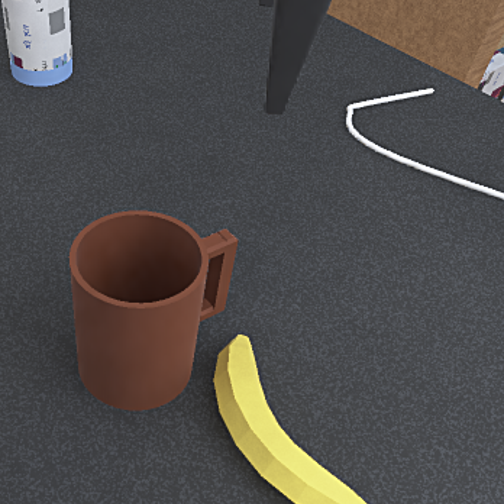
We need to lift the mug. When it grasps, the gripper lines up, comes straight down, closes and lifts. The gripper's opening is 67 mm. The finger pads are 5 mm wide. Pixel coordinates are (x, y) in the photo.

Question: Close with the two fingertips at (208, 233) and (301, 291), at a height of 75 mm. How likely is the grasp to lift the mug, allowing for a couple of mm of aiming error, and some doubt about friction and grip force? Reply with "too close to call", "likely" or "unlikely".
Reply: too close to call
